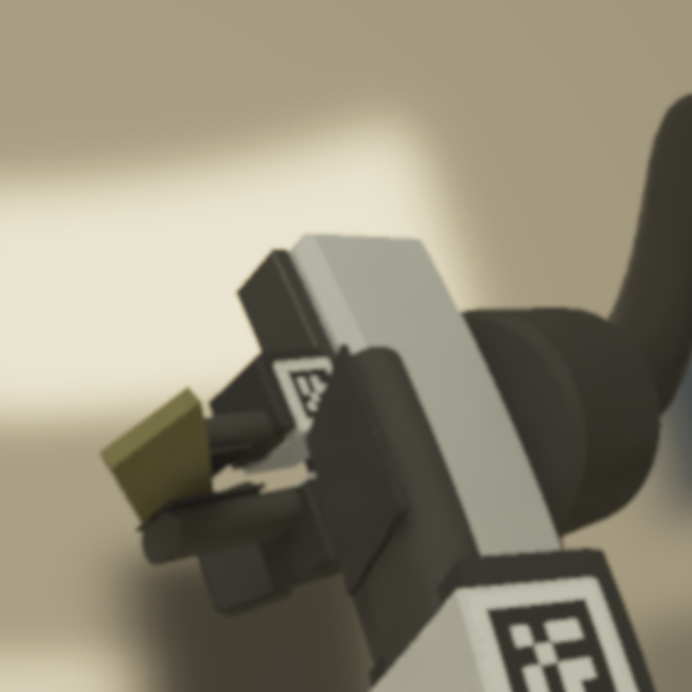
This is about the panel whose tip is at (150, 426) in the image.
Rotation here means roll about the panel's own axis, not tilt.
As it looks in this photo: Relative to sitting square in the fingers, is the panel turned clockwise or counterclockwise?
counterclockwise
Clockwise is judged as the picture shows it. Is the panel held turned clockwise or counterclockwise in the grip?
counterclockwise
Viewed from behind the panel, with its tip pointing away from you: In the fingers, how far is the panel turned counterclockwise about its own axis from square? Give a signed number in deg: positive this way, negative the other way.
-19
